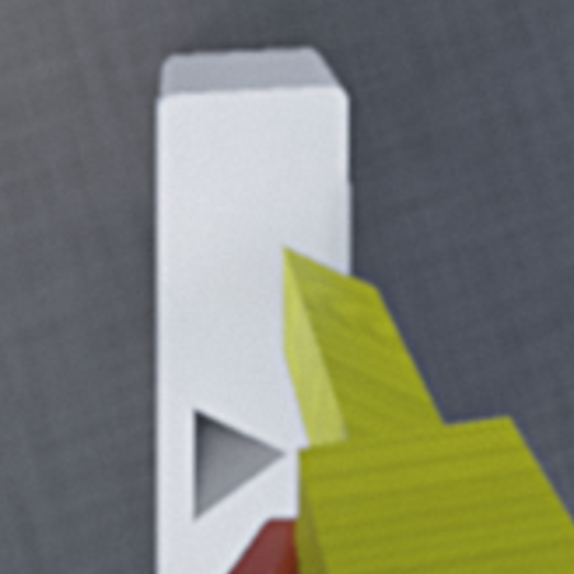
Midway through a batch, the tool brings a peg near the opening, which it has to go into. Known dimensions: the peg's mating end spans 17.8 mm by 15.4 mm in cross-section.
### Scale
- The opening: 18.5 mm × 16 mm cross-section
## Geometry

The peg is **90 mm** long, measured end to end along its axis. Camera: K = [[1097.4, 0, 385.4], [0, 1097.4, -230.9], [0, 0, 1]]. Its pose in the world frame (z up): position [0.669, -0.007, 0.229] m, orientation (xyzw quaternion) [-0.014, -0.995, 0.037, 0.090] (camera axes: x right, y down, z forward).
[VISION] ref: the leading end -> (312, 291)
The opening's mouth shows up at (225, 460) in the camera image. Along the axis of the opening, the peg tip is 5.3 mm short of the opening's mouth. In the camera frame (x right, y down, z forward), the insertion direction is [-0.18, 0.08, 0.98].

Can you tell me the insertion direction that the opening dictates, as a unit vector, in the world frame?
[0.00, 0.00, -1.00]
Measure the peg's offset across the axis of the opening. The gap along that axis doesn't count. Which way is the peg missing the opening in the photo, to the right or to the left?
It's missing it to the right.
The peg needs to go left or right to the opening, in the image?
Left
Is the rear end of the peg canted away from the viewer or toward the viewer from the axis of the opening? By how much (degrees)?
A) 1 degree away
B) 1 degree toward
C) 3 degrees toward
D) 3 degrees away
D
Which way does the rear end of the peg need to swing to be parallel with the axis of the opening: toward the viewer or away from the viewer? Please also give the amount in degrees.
Toward, 3 degrees
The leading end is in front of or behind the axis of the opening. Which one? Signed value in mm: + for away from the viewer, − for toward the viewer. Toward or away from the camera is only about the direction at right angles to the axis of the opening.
-25.5
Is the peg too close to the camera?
Yes.
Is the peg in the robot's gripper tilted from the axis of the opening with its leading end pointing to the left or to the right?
Left
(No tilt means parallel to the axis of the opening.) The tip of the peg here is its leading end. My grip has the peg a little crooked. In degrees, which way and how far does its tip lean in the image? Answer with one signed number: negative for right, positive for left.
2°
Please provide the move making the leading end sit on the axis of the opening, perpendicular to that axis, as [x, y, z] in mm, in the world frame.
[14.7, 27.6, 0.0]
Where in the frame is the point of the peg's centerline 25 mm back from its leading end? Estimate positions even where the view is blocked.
(340, 368)
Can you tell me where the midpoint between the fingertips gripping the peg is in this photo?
(439, 543)
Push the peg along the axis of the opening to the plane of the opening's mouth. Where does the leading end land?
(308, 279)
